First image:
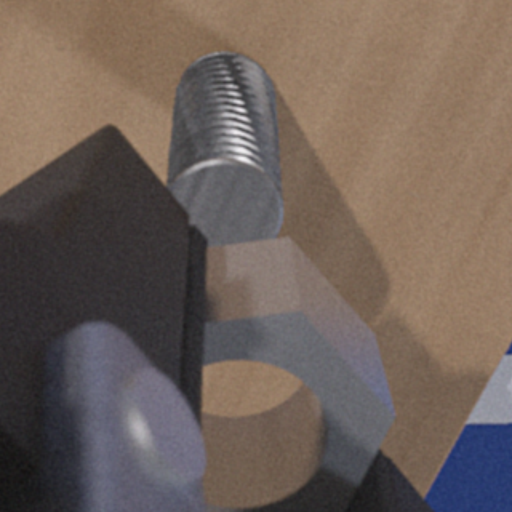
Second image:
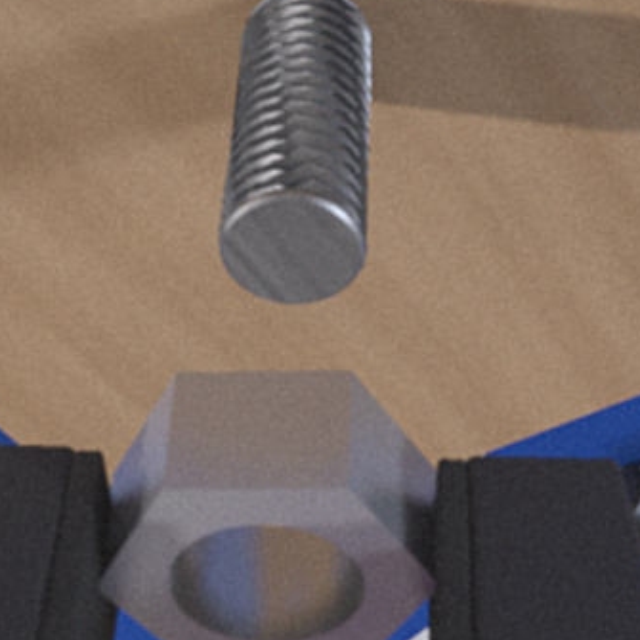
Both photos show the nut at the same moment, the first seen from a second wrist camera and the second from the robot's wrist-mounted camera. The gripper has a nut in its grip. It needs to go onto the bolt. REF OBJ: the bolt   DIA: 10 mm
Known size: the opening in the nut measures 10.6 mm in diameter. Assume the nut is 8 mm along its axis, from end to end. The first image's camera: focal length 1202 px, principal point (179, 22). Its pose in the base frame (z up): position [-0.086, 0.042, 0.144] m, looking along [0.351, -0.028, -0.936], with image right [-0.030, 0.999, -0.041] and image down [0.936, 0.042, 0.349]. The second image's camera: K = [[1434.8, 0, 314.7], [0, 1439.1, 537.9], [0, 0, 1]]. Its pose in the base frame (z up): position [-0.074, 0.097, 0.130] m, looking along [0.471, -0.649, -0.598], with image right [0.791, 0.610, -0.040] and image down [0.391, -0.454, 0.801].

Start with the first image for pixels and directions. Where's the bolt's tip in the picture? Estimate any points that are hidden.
(223, 214)

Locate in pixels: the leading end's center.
(233, 349)

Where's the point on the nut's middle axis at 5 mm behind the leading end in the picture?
(236, 398)

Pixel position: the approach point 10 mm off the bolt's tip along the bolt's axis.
(222, 282)

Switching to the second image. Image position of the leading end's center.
(273, 467)

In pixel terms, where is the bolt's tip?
(291, 254)

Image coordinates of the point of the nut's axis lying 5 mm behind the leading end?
(269, 536)

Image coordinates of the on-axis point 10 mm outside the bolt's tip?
(283, 365)

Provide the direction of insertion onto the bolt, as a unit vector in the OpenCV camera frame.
[0.04, -0.80, 0.60]

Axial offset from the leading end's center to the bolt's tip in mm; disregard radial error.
19 mm

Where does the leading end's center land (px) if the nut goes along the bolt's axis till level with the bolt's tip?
(290, 242)

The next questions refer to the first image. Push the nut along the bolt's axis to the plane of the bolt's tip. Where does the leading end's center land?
(233, 207)

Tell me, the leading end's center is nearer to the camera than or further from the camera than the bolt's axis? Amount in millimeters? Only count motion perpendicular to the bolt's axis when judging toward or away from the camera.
1 mm nearer

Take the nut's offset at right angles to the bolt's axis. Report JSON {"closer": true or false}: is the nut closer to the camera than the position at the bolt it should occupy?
{"closer": true}

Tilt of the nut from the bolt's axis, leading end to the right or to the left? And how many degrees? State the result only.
2 degrees left

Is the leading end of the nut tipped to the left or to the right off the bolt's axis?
Left

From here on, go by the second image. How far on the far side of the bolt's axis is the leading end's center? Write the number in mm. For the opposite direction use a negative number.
-1
